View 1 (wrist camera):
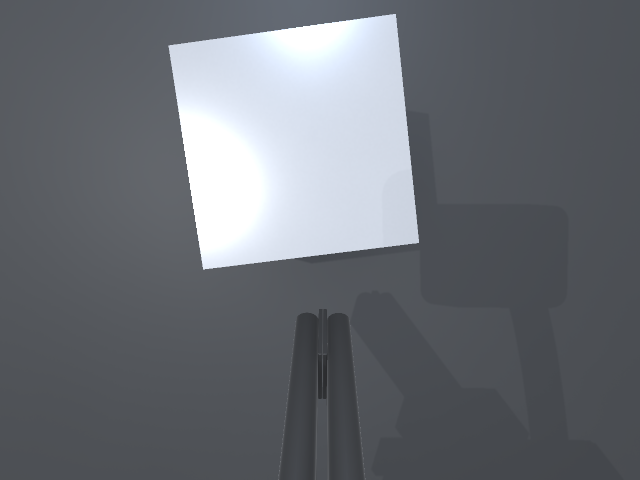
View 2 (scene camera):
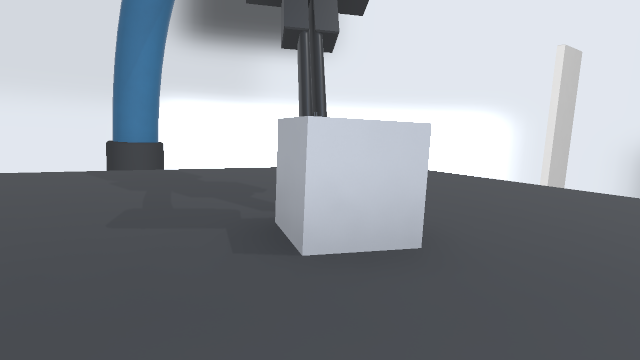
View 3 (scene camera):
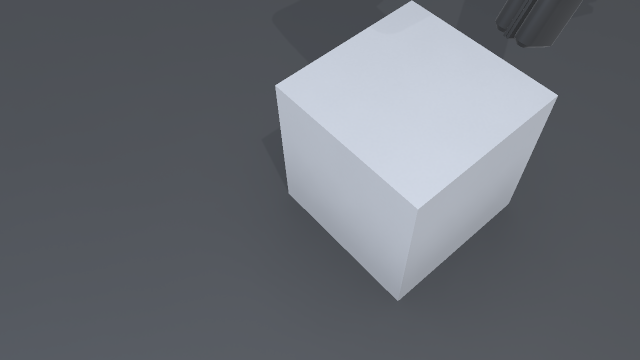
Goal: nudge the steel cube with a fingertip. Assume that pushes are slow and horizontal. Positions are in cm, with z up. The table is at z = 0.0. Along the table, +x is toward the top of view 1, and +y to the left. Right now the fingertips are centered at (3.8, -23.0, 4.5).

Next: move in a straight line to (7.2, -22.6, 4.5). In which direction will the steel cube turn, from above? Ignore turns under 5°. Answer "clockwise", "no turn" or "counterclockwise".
no turn
